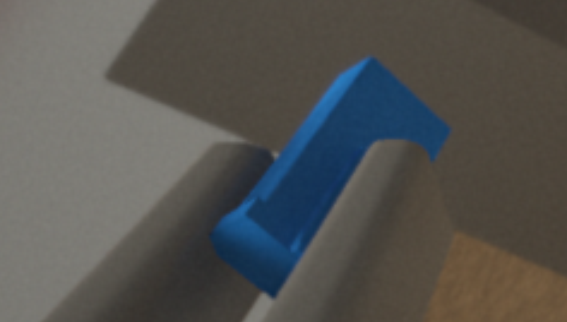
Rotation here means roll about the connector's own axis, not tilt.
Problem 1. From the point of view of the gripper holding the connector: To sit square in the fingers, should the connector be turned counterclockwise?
No
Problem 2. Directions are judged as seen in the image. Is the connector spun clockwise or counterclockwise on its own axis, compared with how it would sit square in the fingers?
Counterclockwise
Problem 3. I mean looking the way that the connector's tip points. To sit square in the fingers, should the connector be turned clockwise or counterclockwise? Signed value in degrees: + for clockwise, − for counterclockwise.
32
